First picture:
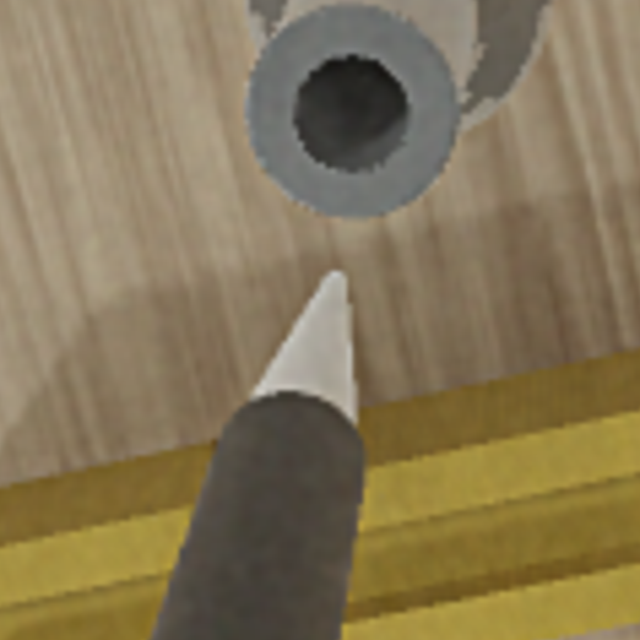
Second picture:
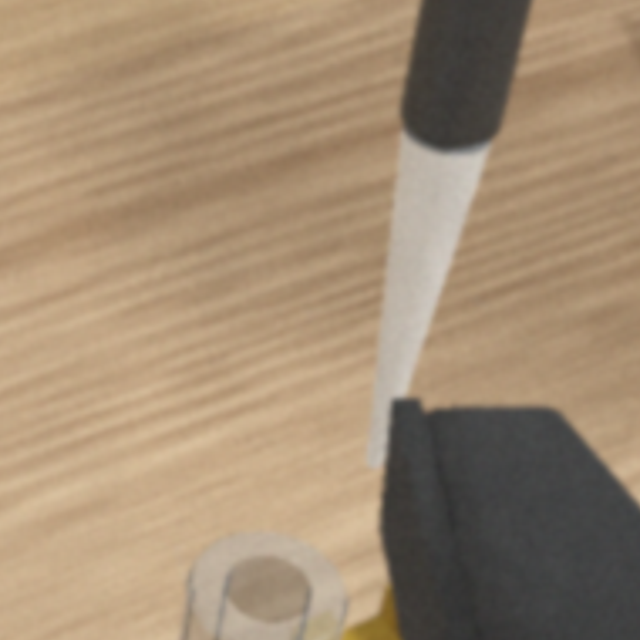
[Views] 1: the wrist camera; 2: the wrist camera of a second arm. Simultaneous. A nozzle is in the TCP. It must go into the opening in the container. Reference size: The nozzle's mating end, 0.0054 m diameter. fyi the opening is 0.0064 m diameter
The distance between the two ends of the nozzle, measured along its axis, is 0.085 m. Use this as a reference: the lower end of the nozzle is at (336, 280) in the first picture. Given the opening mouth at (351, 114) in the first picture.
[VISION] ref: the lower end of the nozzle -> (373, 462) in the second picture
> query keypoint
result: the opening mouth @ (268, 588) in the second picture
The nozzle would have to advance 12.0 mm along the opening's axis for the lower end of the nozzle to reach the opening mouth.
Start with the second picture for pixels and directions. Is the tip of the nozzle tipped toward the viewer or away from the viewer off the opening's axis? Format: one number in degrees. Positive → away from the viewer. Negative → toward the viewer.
-1
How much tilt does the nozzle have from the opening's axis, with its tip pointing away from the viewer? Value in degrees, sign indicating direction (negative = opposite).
-1
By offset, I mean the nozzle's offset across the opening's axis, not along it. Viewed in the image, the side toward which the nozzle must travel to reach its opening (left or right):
Left
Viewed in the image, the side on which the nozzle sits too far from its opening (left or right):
Right
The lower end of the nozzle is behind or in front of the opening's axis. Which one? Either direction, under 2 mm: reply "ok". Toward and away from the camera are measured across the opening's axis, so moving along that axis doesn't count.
Behind
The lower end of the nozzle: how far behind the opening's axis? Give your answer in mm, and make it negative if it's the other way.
3.3
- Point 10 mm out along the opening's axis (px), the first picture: (338, 151)
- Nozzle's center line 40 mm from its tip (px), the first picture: (269, 549)
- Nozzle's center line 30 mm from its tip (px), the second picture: (450, 116)
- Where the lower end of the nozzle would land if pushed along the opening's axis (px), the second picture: (347, 573)
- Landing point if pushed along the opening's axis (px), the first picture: (352, 227)
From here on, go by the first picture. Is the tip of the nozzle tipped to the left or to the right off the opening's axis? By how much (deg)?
Left, 1°
